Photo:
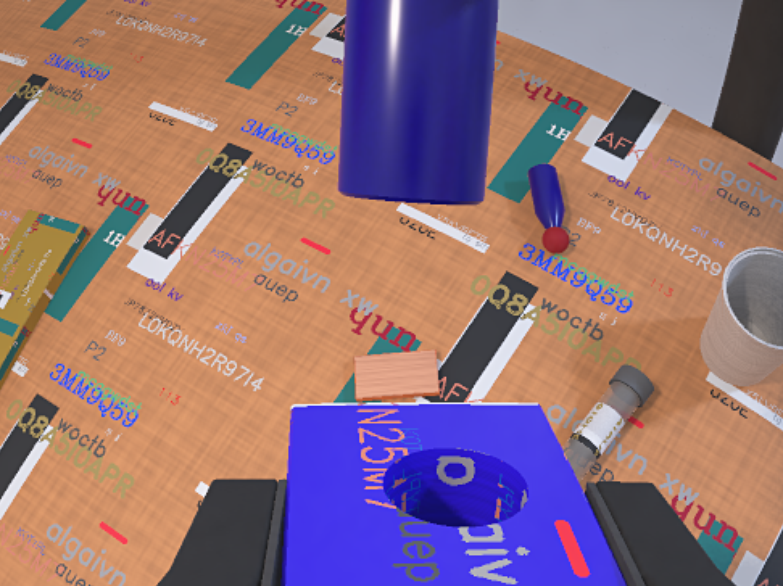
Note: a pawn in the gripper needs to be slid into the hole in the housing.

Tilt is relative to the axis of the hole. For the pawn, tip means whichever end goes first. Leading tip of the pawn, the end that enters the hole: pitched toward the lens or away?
Toward the lens

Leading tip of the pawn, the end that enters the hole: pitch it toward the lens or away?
Away

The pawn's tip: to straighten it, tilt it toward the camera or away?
Away, by 8°.

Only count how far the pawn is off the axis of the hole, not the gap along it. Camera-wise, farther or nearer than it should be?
Nearer

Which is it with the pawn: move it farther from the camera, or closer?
Move it farther from the camera, 4.0 mm.

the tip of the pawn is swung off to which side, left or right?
left

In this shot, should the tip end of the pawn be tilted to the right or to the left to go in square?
It should be tilted to the right.

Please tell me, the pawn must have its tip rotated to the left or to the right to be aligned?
To the right.

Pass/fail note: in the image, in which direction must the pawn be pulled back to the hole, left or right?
Right

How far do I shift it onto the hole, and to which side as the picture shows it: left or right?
7.6 mm to the right
